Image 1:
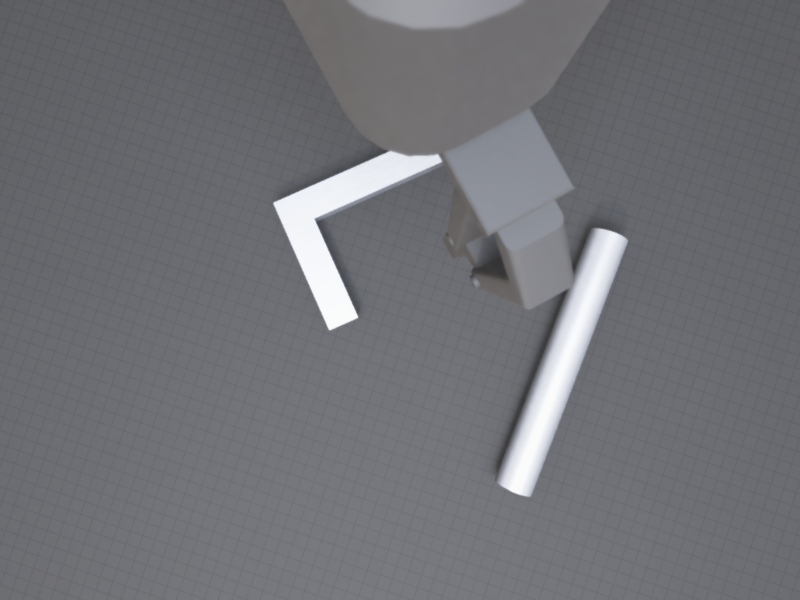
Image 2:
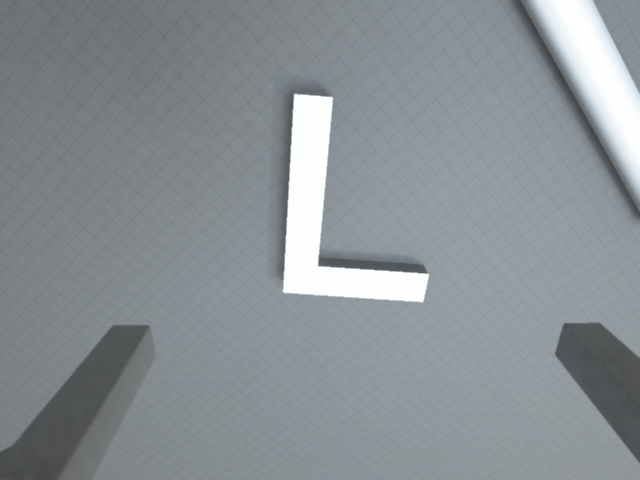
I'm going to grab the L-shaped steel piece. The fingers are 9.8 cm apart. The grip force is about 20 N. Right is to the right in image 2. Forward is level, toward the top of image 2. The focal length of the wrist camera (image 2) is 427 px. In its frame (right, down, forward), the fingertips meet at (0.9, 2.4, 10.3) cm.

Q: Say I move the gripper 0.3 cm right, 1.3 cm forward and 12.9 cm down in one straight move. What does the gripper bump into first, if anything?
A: Nothing
